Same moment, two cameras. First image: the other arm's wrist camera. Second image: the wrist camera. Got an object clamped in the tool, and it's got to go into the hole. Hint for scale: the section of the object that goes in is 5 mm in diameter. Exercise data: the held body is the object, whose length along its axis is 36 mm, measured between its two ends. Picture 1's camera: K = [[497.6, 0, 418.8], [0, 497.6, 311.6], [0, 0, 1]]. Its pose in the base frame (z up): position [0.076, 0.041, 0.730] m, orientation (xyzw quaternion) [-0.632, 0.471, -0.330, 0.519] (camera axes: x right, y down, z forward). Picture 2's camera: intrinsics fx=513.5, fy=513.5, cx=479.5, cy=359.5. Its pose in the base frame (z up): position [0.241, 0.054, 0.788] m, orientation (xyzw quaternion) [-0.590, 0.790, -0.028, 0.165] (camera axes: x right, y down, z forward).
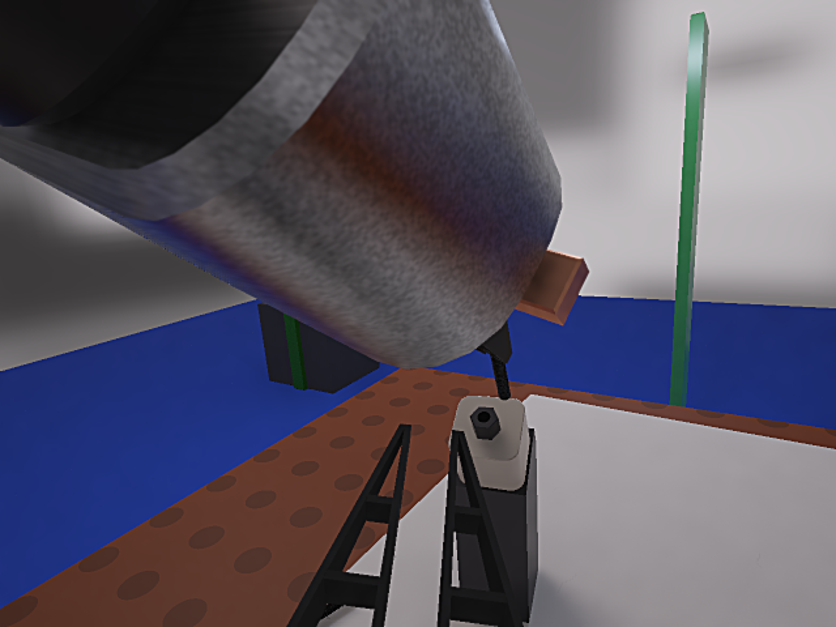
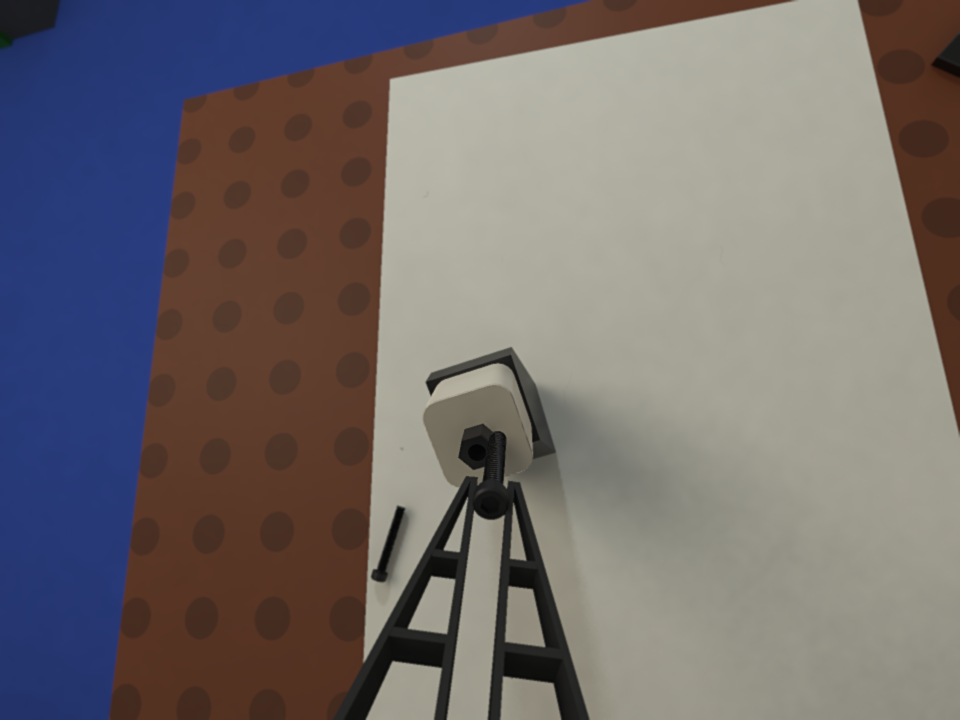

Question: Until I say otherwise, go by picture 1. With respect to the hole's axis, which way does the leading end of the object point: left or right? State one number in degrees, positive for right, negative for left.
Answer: 0.2
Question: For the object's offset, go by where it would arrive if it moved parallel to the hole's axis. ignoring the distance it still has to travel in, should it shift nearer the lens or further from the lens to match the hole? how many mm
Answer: nearer the lens, 2 mm
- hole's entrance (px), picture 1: (483, 416)
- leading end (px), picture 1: (504, 395)
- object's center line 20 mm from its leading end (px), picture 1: (498, 363)
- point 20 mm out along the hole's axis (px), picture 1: (476, 386)
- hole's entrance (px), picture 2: (477, 452)
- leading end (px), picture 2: (497, 438)
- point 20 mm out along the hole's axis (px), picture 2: (470, 484)
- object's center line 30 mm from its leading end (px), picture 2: (491, 491)
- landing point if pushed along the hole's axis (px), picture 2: (499, 427)
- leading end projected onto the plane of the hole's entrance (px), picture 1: (507, 407)
